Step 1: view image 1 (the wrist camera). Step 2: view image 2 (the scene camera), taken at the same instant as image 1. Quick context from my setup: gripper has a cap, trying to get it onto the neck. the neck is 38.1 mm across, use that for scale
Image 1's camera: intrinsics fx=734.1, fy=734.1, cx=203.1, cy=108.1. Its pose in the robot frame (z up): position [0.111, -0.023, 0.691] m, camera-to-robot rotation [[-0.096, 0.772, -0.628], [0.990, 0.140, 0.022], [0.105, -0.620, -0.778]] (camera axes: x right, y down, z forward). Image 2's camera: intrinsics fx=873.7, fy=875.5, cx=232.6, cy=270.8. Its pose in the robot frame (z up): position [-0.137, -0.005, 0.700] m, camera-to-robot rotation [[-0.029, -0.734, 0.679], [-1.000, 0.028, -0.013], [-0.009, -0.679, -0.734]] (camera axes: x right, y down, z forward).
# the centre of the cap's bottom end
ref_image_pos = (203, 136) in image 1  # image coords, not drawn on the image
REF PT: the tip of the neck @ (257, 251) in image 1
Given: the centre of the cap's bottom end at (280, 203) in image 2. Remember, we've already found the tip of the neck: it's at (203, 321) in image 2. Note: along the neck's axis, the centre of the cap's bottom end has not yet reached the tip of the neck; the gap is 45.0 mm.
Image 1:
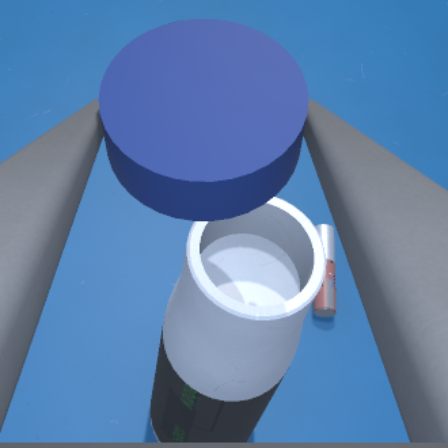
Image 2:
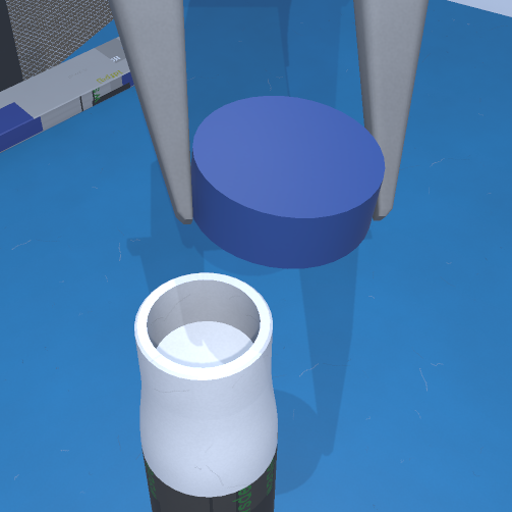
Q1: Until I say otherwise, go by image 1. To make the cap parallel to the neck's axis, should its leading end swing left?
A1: yes
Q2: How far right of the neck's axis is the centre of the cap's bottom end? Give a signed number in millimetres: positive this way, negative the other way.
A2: -19.6
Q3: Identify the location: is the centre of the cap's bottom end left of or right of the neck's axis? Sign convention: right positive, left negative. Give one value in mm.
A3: -19.6
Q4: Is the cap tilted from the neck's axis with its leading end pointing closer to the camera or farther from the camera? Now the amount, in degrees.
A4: farther, 2°
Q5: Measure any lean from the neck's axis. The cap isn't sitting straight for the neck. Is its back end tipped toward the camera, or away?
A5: Toward
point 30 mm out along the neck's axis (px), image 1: (277, 191)
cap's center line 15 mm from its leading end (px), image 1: (203, 94)
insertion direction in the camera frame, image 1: [-0.11, 0.62, 0.78]
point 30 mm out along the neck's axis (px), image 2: (199, 245)
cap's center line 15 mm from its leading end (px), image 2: (289, 153)
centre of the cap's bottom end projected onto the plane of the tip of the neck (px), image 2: (275, 325)
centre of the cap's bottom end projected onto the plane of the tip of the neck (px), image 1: (186, 235)
